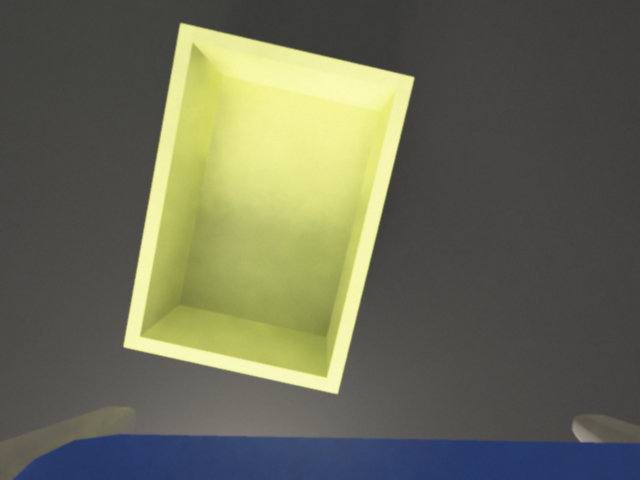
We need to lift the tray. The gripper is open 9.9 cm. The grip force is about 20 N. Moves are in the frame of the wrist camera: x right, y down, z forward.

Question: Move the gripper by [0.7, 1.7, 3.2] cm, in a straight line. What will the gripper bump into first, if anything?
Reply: Nothing

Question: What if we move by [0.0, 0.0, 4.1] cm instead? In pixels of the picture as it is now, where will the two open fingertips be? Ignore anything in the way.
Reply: [190, 364] and [497, 369]

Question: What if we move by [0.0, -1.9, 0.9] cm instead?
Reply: [150, 327] and [552, 333]
